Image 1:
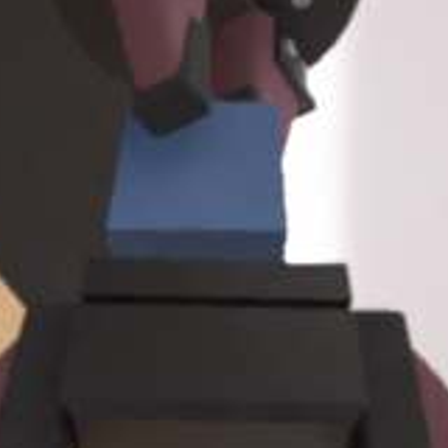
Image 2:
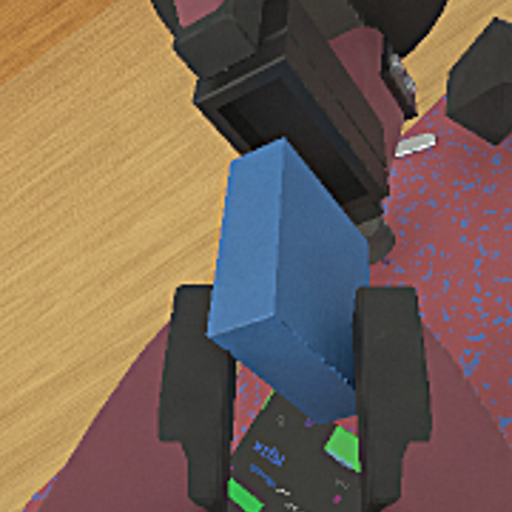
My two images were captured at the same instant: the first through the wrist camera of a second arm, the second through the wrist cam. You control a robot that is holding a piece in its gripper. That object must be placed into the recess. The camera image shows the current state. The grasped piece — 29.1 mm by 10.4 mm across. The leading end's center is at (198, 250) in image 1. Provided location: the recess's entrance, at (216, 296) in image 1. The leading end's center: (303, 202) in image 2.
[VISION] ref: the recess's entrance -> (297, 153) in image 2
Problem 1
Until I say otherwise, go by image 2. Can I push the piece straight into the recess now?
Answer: No. Shift the piece 1.3 mm left and 2.9 mm toward the camera. Then guide it straight in.

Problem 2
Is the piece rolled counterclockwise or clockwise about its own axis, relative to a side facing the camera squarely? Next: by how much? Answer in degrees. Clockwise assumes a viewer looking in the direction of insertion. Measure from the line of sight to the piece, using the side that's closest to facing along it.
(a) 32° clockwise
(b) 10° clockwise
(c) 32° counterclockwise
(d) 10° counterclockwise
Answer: c

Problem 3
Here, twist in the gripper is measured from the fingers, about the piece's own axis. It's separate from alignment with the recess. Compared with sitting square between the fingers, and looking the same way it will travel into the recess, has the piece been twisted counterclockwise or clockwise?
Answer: counterclockwise

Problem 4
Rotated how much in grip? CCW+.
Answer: +31°
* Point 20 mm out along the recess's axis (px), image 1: (218, 203)
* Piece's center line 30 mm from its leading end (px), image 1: (204, 133)
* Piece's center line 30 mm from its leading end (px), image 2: (299, 353)
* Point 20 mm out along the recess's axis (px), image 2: (294, 237)
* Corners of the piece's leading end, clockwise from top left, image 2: (230, 160), (284, 136), (367, 240), (318, 257)
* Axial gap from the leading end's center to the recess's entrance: 9.5 mm
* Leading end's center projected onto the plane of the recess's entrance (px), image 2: (303, 165)
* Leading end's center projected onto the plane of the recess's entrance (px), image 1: (196, 298)

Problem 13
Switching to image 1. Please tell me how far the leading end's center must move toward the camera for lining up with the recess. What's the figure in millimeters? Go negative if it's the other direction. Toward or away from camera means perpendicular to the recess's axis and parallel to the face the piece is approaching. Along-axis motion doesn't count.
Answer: 0.6

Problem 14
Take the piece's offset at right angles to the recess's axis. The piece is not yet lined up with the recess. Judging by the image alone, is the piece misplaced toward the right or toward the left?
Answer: Toward the left

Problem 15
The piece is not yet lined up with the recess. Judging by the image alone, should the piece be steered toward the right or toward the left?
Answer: Toward the right
